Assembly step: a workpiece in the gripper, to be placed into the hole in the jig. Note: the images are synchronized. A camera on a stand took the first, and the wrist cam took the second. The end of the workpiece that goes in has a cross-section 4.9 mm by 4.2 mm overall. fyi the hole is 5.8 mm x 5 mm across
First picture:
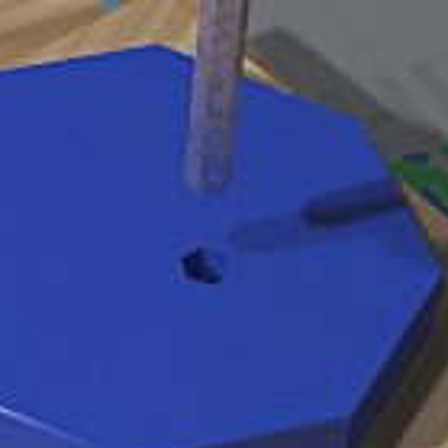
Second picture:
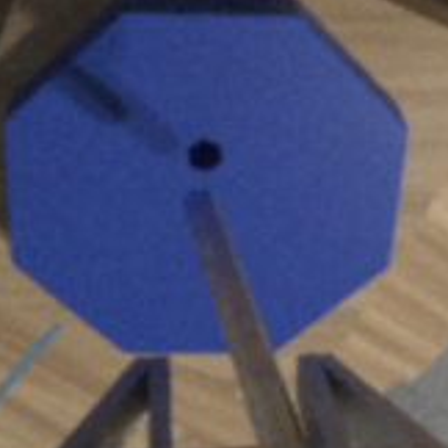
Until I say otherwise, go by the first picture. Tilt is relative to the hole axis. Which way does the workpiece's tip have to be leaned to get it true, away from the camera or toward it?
Toward

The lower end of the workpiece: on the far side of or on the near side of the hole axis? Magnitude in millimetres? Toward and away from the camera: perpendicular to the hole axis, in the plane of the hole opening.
1.5 mm to the far side

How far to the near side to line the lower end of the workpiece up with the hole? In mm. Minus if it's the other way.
1.5

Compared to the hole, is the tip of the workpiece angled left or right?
Right.

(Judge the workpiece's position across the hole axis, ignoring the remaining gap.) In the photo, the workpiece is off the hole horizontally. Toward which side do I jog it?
The right side

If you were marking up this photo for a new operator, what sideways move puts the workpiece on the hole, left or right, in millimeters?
Right, 1.4 mm

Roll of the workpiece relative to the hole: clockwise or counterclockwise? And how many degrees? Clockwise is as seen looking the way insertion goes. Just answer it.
24 degrees counterclockwise

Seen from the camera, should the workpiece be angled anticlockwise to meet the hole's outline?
No
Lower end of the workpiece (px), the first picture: (207, 180)
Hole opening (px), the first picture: (207, 266)
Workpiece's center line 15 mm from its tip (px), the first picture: (217, 78)
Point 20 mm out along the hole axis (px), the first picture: (232, 115)
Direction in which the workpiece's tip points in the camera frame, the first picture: [0.03, 0.46, 0.89]
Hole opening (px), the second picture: (204, 155)
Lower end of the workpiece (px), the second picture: (199, 201)
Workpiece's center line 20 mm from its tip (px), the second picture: (227, 283)
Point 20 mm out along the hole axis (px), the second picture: (210, 229)
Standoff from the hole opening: 9.9 mm
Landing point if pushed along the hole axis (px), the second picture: (197, 166)
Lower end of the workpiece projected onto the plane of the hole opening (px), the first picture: (195, 254)
